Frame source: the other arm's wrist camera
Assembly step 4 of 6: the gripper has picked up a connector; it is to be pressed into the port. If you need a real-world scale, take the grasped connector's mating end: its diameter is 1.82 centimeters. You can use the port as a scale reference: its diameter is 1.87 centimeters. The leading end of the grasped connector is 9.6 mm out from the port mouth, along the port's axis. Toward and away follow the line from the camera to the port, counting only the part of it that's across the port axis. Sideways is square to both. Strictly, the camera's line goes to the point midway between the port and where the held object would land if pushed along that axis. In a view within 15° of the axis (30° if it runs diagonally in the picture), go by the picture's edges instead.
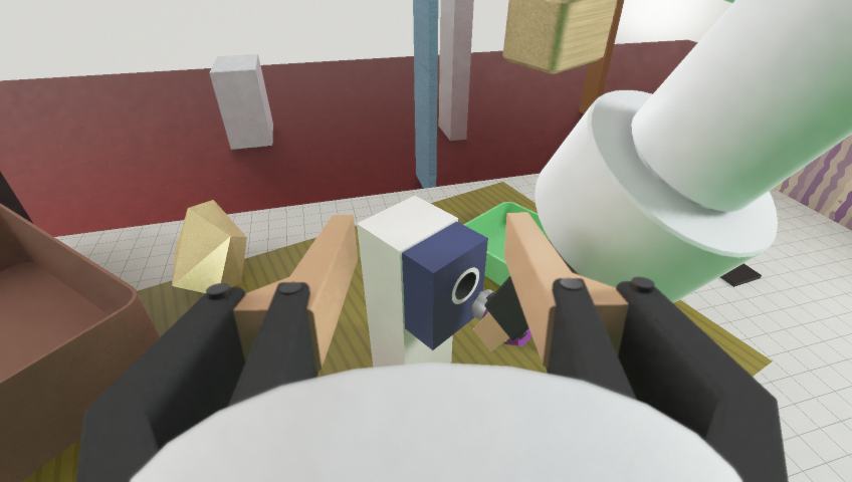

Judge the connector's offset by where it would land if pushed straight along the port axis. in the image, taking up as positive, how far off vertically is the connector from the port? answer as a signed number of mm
-3.1 mm

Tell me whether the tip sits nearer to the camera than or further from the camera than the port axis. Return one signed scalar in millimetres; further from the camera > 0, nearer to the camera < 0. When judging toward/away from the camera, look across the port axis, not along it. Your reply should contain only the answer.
5.2

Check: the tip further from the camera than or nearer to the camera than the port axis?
Further

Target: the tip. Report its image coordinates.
[478, 300]

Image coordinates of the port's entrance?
[465, 286]

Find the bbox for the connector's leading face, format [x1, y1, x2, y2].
[471, 291, 486, 309]

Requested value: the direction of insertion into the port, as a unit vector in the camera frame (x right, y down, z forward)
[-0.71, -0.42, 0.57]

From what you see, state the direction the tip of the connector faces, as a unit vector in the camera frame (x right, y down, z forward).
[-0.68, -0.44, 0.59]

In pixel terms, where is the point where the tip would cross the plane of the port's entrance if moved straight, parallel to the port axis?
[466, 292]
